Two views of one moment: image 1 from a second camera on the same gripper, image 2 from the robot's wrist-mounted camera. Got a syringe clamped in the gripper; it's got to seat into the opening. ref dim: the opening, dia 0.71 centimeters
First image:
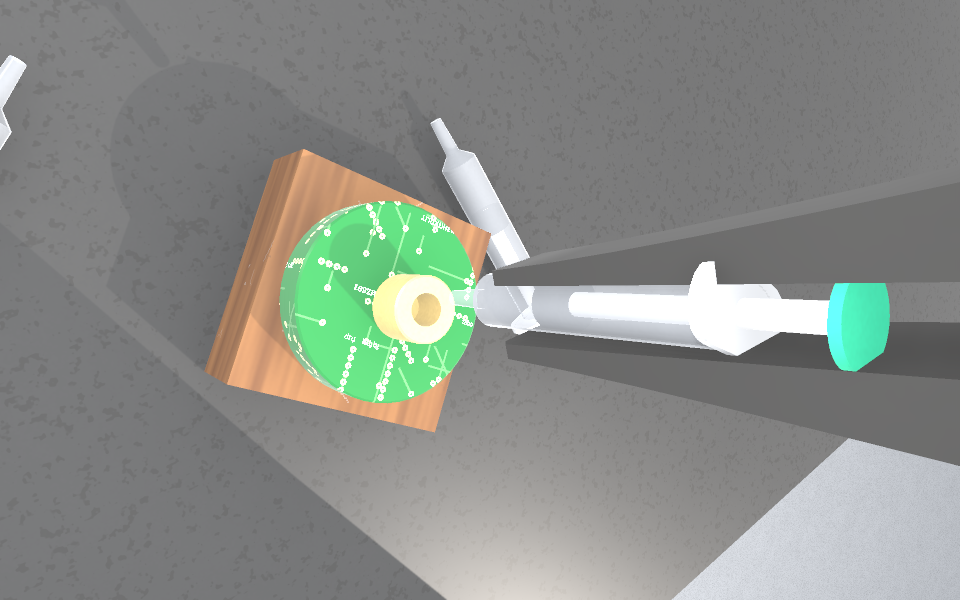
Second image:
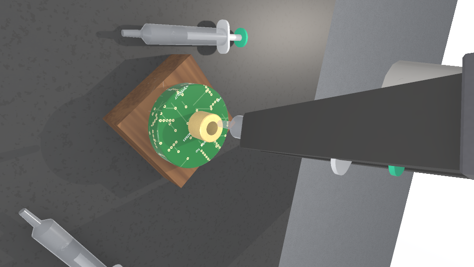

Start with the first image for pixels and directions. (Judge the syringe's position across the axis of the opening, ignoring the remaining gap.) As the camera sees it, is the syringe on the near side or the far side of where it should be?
the far side
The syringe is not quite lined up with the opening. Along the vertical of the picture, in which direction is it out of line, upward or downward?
Upward
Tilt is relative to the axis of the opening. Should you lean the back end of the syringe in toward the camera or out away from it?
toward
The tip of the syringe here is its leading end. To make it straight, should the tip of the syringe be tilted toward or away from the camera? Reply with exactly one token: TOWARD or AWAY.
AWAY
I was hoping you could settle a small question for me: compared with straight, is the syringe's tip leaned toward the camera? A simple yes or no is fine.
Yes
